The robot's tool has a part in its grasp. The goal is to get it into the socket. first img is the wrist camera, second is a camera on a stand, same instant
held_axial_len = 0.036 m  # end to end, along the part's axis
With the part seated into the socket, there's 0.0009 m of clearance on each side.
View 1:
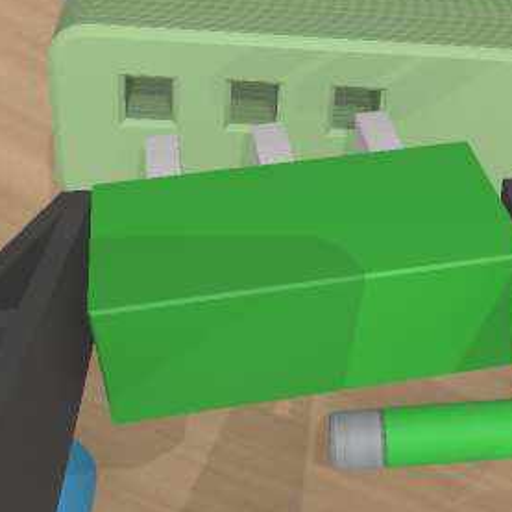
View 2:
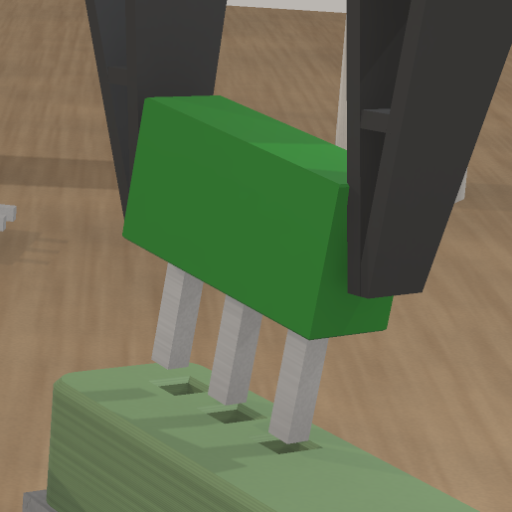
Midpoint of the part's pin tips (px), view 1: (268, 137)
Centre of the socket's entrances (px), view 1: (254, 107)
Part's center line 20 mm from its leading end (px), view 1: (293, 237)
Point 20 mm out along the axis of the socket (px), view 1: (254, 208)
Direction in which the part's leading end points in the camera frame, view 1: [-0.19, -0.57, 0.80]
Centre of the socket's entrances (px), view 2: (231, 412)
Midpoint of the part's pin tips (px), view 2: (226, 398)
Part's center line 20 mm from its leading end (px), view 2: (253, 253)
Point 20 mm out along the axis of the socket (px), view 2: (243, 265)
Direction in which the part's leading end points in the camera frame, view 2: [-0.15, 0.95, 0.26]
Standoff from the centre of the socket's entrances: 2.8 mm
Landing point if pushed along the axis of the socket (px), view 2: (225, 418)
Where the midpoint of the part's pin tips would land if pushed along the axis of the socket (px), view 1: (268, 124)

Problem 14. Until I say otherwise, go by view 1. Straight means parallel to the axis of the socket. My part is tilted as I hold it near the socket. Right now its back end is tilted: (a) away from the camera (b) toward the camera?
b

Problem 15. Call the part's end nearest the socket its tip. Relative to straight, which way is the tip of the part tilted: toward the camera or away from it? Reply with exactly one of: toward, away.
away

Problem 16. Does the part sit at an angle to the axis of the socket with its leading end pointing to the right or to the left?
Left

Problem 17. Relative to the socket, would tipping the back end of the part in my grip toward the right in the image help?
No

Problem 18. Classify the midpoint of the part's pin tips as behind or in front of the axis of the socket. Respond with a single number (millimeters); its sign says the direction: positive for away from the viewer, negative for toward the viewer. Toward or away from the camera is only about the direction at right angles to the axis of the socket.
2.3

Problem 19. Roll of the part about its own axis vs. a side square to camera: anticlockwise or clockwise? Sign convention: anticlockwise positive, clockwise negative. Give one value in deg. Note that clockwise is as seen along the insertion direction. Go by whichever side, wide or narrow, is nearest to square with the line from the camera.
-8

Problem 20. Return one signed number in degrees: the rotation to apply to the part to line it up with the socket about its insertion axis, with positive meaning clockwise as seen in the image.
7

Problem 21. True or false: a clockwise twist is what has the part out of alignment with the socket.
False

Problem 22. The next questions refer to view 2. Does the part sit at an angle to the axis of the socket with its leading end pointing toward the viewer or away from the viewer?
Away

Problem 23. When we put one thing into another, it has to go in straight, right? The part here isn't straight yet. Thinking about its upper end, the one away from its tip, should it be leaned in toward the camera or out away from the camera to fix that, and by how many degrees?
Out away from the camera, 4 degrees.
